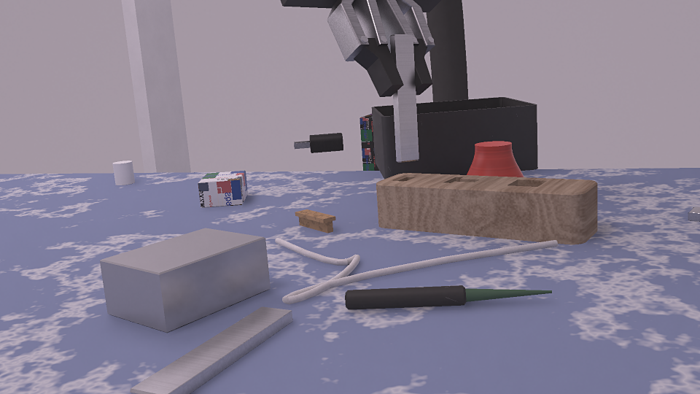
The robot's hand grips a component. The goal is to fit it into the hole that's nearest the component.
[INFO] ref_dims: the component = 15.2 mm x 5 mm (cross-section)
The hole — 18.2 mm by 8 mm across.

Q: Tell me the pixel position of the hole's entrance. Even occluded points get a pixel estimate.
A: (405, 177)

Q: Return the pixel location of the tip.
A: (407, 161)

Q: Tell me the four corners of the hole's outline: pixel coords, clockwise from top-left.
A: (393, 180), (406, 175), (418, 175), (404, 180)

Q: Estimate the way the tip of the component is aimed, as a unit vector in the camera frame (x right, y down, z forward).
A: [0.06, 0.99, 0.13]

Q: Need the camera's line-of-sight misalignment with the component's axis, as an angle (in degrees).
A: 85 degrees

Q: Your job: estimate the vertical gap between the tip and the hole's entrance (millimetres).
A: 9.8 mm

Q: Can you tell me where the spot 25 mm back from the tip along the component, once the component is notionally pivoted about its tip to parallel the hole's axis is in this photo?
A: (405, 122)

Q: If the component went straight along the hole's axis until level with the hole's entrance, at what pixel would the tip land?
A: (408, 176)

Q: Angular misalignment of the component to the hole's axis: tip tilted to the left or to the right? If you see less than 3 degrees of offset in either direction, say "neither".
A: neither

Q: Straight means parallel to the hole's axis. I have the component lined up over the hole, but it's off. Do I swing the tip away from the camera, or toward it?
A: Away from the camera.

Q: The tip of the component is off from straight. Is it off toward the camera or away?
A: toward

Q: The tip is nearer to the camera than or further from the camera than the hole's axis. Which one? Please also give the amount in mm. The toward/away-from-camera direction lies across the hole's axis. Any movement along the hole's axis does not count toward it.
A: Unclear from this view: probably between 1.0 mm further and 16.0 mm further. I'd look again from closer, or from another side.

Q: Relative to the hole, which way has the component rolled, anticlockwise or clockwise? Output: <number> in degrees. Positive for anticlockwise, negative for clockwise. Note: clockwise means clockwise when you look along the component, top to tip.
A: -19
